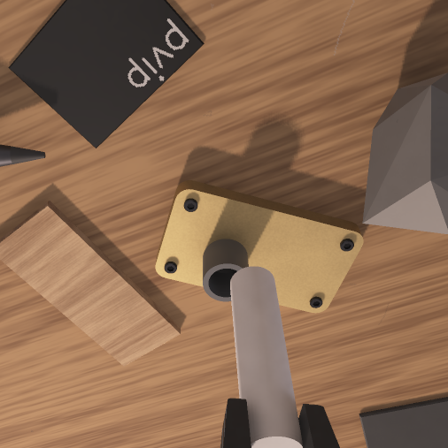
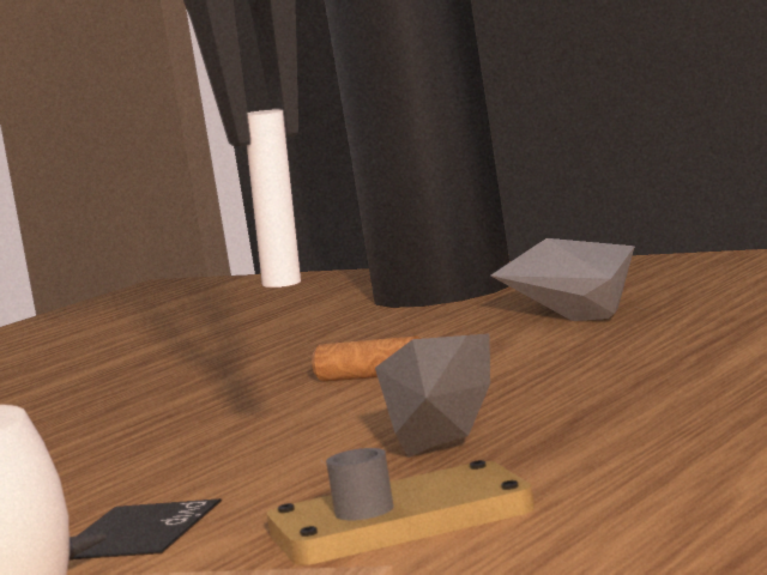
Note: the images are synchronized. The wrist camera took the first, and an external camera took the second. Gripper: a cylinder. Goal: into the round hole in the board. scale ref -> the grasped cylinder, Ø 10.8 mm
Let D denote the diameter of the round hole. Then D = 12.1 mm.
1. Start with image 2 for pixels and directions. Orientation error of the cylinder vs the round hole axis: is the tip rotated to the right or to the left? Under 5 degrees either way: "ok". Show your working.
Tip at x=281, y=282
30 mm back along its center line: x=269, y=176
If it were straight, that would be at x=264, y=177
The difference has a component of 5.9 px to the right
At about 3.62 px/mm, that's 5.9 / 3.62 = 1.6 mm
Its tail end leans asin(1.6 / 30) = 3° that way, so its tip points to the left
Answer: ok
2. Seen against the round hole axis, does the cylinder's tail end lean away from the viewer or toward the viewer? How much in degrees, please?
3 degrees toward
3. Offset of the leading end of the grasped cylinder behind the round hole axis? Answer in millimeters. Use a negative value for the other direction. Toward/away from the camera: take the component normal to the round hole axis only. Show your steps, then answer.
Image 2: tip at x=281, y=282, round hole at x=355, y=456
Image 1: tip at x=252, y=283, round hole at x=226, y=283
Let g be the gap along the axis, d the offset away from image 2's camera, and s the offset to the right in image 2
s ≈ -12.3 mm
In image 2 it looks 51.1 mm out along the axis: 0.97 g + 0.24 d = 51.1
In image 1 it looks 0.4 mm out along the axis: 0.6 g - 0.68 d + 0.43 s = 0.4
Solving: g = 44.9 mm, d = 31.3 mm
Answer: 31.3
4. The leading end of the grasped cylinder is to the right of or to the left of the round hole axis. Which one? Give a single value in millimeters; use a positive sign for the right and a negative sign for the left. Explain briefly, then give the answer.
Tip at x=281, y=282, round hole at x=355, y=456
Gap along the axis ≈ 44.9 mm
Pushed straight in, it lands at x=306, y=437
Its miss has a component of 45.0 px to the left
Scale that way ≈ 3.64 px/mm
Offset = 45.0 / 3.64 = 12.4 mm
Answer: -12.4
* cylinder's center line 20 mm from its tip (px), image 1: x=259, y=343
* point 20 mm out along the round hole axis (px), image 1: x=228, y=321
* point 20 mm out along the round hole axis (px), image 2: x=344, y=383
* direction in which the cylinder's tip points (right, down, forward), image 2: [0.09, 0.97, 0.20]
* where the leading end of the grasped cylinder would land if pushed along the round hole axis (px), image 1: x=243, y=194
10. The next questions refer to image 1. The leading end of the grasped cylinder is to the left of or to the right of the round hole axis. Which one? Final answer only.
right
